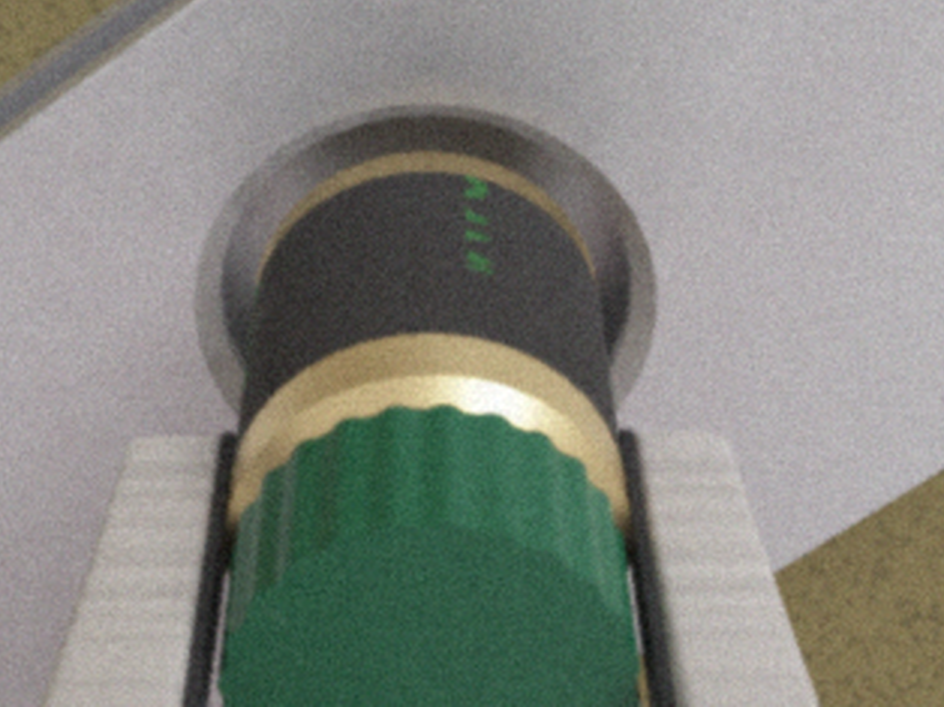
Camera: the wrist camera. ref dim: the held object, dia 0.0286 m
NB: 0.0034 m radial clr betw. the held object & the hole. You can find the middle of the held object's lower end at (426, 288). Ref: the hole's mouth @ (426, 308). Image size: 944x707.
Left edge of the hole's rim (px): (218, 310)
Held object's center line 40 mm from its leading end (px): (429, 627)
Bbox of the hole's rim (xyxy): [218, 125, 633, 480]
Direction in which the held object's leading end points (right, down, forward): [-0.02, -0.35, 0.94]

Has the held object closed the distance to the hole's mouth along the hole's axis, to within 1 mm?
Yes
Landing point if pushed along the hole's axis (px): (426, 287)

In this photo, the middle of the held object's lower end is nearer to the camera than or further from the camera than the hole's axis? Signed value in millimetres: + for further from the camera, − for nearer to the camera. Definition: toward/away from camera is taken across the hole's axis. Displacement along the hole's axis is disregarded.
-2
